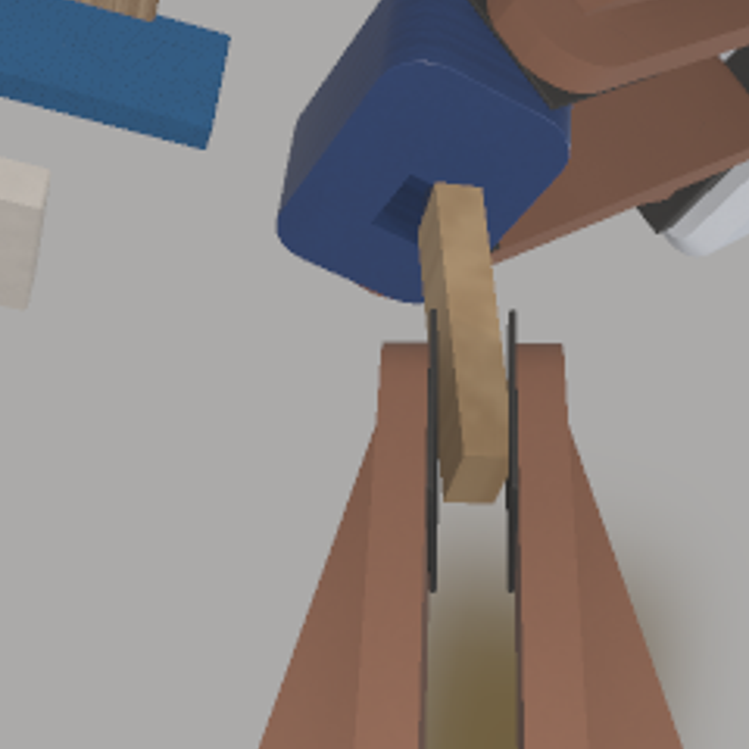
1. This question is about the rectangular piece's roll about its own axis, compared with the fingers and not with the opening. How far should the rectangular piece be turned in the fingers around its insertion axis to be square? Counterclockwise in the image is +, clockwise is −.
14°

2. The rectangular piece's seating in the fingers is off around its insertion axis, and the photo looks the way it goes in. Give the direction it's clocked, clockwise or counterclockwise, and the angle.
clockwise, 14°

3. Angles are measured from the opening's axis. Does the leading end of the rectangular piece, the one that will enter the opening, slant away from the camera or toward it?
toward

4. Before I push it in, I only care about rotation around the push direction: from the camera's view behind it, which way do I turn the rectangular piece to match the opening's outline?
Clockwise

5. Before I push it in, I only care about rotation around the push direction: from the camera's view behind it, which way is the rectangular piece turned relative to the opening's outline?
Counterclockwise

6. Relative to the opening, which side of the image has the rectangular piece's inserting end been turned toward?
Left

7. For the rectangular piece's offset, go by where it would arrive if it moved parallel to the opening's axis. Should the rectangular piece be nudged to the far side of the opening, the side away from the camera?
Yes

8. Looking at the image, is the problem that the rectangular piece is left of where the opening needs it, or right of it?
It's right of it.

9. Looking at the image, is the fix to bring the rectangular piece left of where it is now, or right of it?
The fix is to bring it left.

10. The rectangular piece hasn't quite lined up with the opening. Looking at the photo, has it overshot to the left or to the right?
It has overshot to the right.
